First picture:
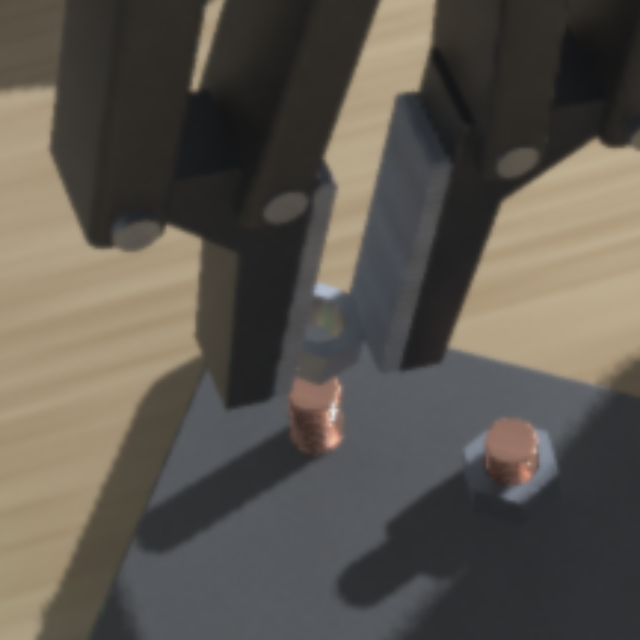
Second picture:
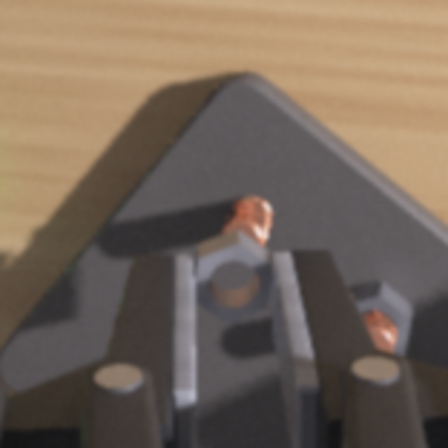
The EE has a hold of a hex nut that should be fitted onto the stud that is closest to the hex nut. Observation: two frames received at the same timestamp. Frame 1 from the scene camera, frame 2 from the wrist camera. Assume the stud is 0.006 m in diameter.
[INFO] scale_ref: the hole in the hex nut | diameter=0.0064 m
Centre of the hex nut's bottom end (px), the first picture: (309, 346)
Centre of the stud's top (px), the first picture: (313, 388)
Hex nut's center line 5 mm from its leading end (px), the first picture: (316, 318)
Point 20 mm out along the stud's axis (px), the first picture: (304, 288)
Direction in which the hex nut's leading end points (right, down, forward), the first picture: [-0.21, 0.65, 0.73]
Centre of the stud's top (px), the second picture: (241, 240)
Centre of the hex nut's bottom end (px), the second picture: (231, 267)
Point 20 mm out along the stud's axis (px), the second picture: (216, 305)
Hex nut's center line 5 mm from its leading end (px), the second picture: (233, 283)
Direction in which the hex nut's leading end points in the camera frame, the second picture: [-0.04, -0.22, 0.97]
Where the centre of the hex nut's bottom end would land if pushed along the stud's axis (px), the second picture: (241, 241)
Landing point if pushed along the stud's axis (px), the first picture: (313, 389)
